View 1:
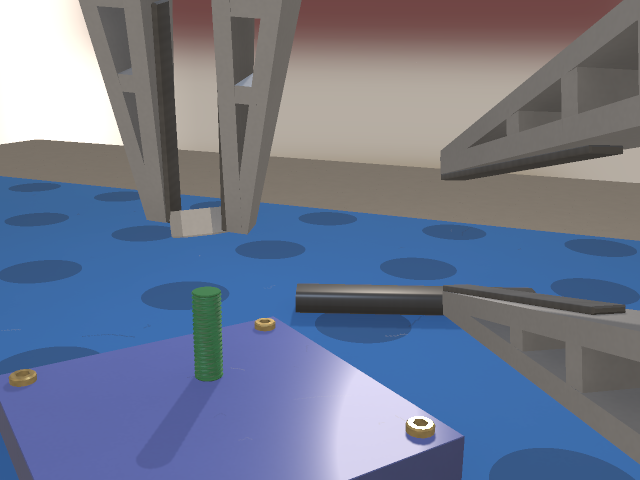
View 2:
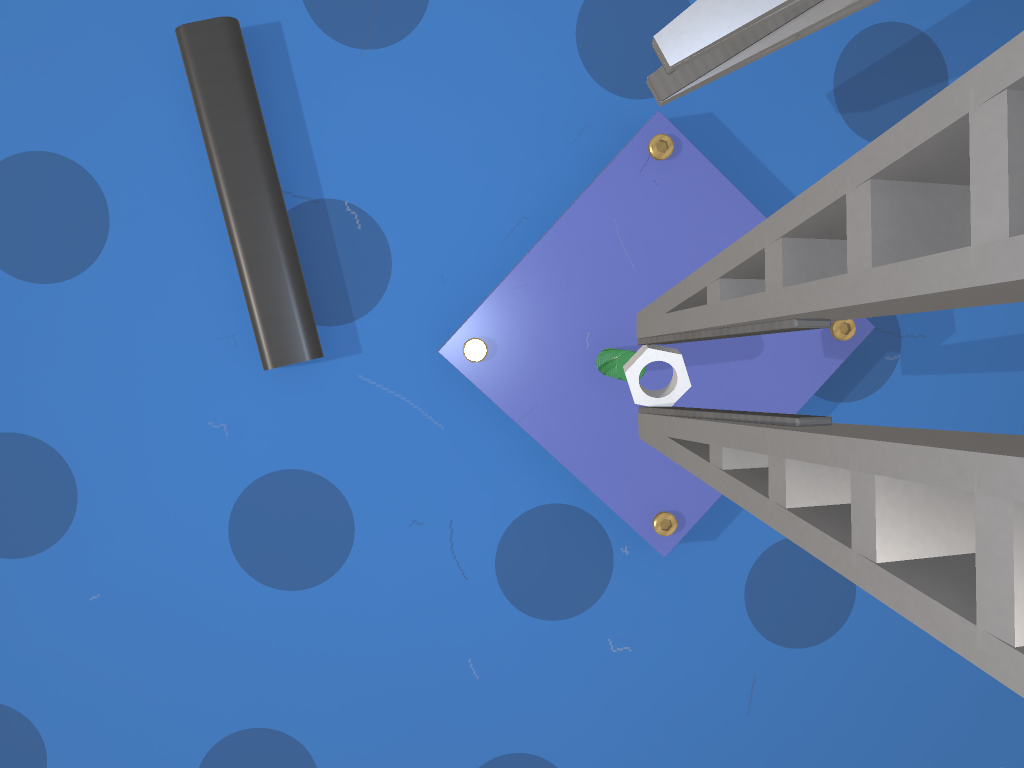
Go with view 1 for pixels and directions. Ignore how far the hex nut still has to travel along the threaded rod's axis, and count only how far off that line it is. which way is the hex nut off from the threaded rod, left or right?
left
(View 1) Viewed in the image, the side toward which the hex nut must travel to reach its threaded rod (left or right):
Right
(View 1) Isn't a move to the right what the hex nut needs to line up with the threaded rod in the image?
Yes
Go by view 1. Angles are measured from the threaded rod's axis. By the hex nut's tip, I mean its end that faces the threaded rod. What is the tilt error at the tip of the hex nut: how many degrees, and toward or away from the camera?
12° toward the camera
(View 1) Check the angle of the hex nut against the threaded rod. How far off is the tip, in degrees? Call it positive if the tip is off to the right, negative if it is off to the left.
+4°
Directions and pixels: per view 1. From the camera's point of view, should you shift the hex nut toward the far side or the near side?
The far side
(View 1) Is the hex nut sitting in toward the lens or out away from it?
in
